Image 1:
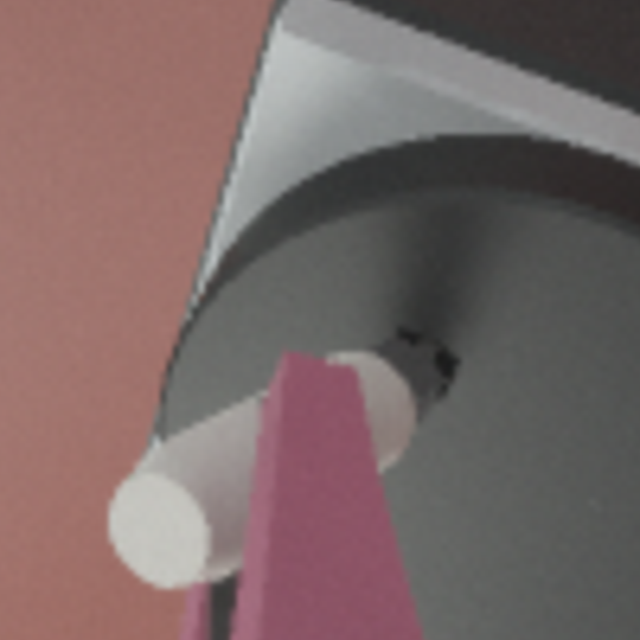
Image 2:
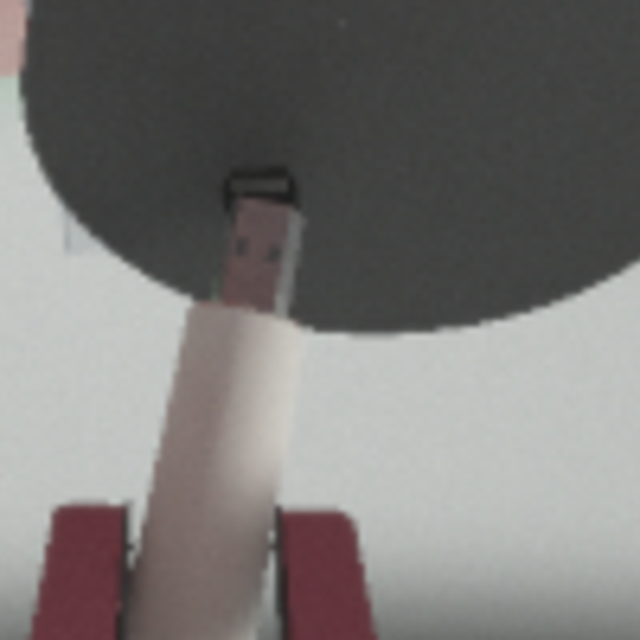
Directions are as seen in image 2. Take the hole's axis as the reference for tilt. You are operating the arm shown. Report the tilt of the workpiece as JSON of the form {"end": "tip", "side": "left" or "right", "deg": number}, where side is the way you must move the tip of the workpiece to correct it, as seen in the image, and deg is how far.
{"end": "tip", "side": "left", "deg": 13}
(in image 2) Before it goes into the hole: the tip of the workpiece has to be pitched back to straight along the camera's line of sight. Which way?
Away from the lens
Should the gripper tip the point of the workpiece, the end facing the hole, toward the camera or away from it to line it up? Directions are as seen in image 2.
Away from it
